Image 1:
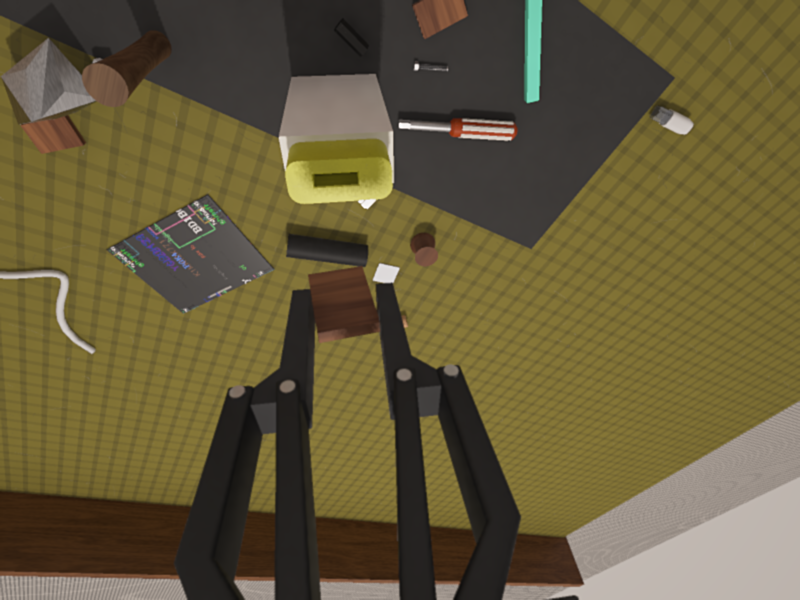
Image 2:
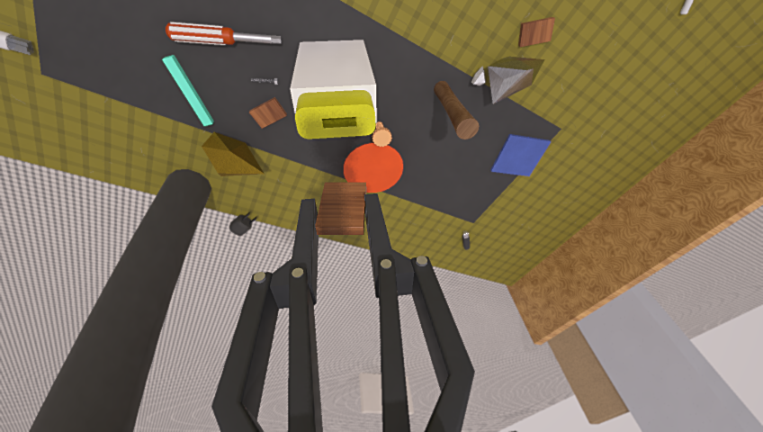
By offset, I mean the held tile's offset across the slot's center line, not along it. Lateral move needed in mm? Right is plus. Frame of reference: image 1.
1 mm

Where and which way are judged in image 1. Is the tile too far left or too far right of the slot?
left

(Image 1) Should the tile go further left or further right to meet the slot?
right

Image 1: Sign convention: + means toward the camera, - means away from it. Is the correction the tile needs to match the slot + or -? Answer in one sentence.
The correction is +.

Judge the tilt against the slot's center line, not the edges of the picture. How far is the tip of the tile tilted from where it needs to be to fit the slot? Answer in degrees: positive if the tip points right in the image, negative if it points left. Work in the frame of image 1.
-7.3°

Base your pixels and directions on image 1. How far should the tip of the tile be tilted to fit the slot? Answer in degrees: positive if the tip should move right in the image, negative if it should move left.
+7.3°
